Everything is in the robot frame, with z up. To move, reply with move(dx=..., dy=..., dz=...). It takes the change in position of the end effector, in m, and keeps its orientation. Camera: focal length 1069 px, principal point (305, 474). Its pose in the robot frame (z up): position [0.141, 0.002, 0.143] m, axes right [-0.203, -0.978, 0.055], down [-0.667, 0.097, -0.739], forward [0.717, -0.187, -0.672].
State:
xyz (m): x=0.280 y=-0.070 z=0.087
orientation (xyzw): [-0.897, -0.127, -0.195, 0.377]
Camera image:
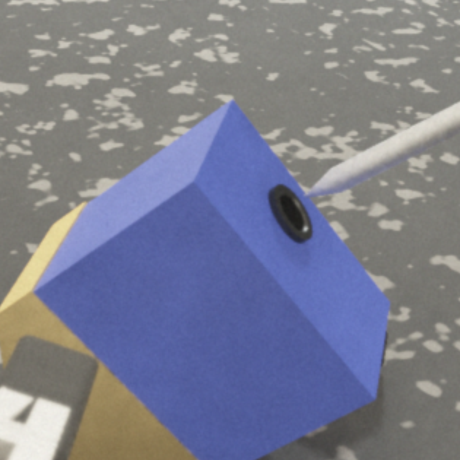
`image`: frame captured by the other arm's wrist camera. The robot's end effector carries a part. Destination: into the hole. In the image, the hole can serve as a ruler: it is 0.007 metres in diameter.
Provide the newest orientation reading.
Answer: [-0.897, -0.127, -0.195, 0.377]
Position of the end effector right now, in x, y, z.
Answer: x=0.280 y=-0.070 z=0.087
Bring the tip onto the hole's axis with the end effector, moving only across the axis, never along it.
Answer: move(dx=0.005, dy=-0.004, dz=-0.003)
